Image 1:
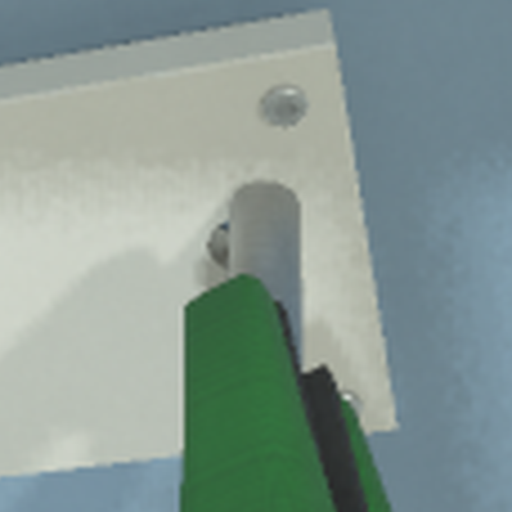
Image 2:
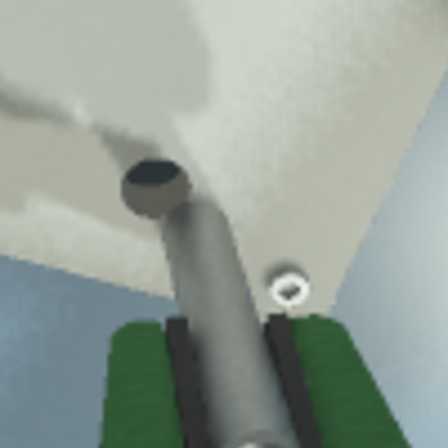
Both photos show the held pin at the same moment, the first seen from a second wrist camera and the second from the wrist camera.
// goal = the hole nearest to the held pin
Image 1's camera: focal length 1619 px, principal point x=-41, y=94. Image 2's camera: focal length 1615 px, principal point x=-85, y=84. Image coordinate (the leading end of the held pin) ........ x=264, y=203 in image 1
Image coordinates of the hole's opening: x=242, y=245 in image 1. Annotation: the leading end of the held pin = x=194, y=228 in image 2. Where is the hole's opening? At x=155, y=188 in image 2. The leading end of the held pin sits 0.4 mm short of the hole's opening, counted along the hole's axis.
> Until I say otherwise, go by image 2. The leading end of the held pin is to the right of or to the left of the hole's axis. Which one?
right
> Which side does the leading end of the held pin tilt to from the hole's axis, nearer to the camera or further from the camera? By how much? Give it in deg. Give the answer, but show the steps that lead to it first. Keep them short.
Leading end at x=194, y=228
30 mm back along its center line: x=240, y=396
If it were straight, that would be at x=235, y=419
The difference has a component of 21.9 px nearer to the camera
At about 9.47 px/mm, that's 21.9 / 9.47 = 2.3 mm
Its tail end leans asin(2.3 / 30) = 4° that way, so its leading end points further from the camera
Final answer: 4° further
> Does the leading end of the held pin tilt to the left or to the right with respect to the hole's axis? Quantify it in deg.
1° left
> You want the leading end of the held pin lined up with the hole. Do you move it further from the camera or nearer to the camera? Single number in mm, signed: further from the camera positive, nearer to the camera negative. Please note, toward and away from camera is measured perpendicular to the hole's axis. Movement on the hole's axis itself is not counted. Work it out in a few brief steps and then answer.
Image 2: leading end at x=194, y=228, hole at x=155, y=188
Image 1: leading end at x=264, y=203, hole at x=242, y=245
Let g be the gap along the axis, d the offset away from image 2's camera, and s the offset to the right in image 2
s ≈ 3.0 mm
In image 2 it looks 4.5 mm out along the axis: 0.52 g + 0.85 d - 0.02 s = 4.5
In image 1 it looks -3.9 mm out along the axis: 0.64 g - 0.43 d - 0.63 s = -3.9
Solving: g = 0.3 mm, d = 5.2 mm
Final answer: -5.2
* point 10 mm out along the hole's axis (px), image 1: x=249, y=312
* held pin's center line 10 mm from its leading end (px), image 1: x=264, y=272
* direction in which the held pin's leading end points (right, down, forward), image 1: [0.15, -0.59, 0.79]
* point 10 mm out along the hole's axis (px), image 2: x=165, y=243
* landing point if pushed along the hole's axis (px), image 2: x=194, y=226
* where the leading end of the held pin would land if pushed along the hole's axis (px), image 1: x=264, y=201
